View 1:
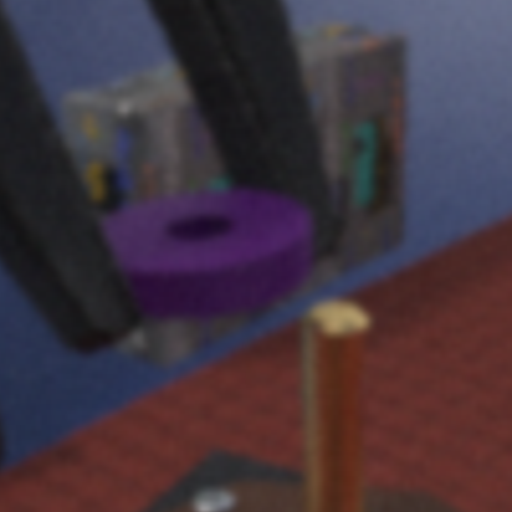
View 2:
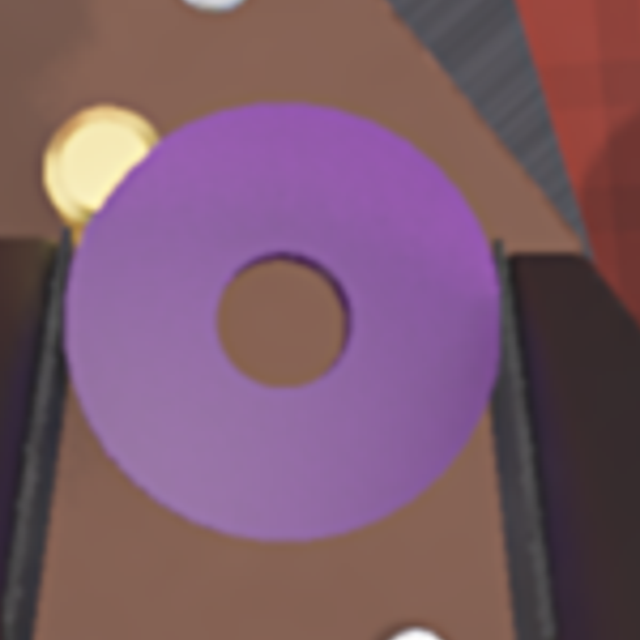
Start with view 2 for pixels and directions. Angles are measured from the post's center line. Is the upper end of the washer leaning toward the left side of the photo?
No

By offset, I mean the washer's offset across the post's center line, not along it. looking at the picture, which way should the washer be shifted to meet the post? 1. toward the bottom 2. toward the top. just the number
2

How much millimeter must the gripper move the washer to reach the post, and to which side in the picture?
11 mm to the left

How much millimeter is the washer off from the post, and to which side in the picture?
11 mm to the right
